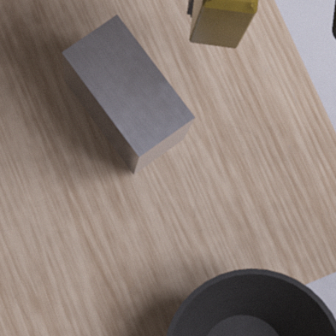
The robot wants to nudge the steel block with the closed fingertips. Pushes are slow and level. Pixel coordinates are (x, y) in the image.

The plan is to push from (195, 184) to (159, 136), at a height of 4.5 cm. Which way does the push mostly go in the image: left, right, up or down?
up

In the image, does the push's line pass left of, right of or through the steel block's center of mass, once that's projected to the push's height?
Through it

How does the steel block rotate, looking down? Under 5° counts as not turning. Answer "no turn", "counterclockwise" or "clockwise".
no turn
